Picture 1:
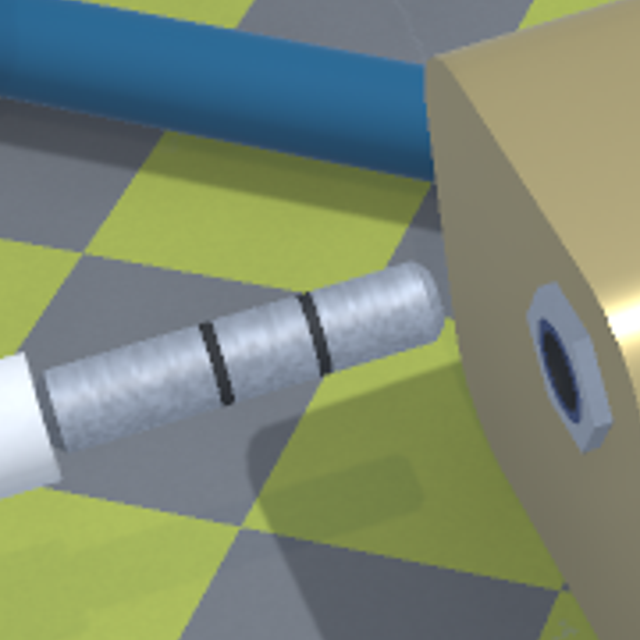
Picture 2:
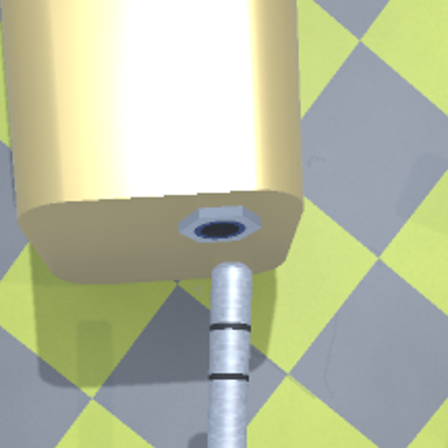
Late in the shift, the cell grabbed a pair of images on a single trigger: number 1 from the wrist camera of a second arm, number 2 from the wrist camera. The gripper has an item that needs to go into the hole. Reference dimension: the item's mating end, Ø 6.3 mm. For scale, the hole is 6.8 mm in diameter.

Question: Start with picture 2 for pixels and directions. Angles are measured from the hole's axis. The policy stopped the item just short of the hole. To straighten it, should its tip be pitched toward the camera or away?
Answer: Its tip should be pitched away from the camera.
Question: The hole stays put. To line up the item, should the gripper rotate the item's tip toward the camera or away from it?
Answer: Rotate the tip 2° away from the camera.
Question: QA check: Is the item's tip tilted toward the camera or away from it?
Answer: The tip is tilted 2° toward the camera.
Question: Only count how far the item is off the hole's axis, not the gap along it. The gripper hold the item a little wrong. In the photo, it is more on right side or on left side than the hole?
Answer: Right side
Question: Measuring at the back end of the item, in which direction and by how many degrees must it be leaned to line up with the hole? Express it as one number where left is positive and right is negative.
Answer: -5°
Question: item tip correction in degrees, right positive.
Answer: -5
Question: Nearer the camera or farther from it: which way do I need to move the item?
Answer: Farther from it.
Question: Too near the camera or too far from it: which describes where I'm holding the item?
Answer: Too near the camera.
